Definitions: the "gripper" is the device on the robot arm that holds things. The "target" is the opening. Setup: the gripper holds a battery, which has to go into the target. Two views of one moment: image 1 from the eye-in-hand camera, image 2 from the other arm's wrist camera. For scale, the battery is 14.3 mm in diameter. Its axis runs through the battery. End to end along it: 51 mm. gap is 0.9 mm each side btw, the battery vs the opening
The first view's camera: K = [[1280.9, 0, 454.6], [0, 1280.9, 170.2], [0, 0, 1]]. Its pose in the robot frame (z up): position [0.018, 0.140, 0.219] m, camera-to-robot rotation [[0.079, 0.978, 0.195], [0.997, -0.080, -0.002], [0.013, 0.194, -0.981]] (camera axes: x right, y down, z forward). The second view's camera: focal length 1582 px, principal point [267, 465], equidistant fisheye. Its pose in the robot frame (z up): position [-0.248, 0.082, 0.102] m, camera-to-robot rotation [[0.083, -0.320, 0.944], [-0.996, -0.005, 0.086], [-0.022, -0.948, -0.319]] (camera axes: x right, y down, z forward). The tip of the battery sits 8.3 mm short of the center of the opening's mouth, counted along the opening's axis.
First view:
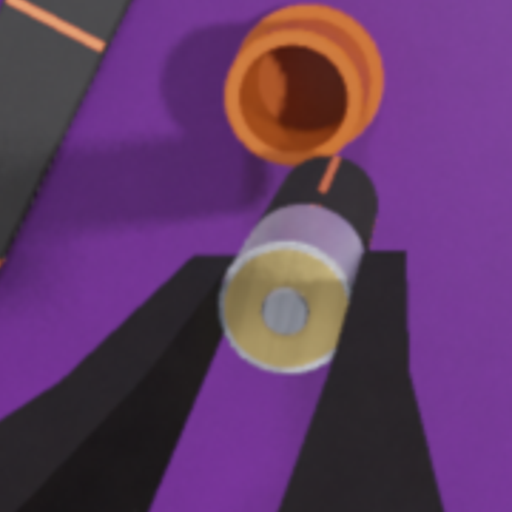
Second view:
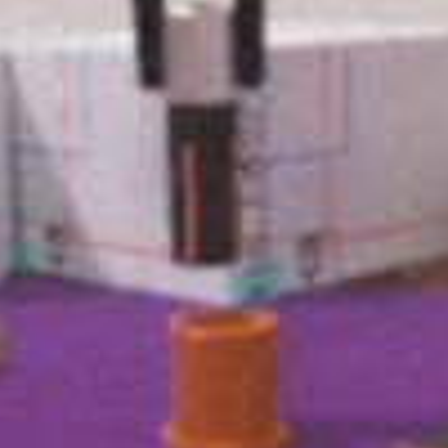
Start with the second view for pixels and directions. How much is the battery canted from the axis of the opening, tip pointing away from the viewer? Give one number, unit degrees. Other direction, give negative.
0.1

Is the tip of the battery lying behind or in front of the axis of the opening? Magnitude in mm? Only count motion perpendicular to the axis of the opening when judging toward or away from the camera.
behind, 14.7 mm

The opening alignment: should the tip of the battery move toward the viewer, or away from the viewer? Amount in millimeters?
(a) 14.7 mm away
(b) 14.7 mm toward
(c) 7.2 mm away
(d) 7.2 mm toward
b

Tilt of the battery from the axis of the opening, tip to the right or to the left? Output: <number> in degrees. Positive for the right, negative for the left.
-0.2

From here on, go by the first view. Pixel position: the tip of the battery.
[328, 203]

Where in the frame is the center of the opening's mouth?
[293, 99]

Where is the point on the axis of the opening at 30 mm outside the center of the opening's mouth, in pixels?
[266, 133]

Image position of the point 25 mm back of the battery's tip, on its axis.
[310, 248]

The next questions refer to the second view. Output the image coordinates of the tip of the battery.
[206, 262]

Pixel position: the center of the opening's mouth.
[221, 319]

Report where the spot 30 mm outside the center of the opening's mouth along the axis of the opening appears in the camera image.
[217, 162]

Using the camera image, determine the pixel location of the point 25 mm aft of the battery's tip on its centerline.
[202, 136]

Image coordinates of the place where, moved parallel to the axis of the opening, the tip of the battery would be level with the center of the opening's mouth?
[207, 303]

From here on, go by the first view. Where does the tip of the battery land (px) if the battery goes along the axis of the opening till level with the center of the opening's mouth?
[333, 191]
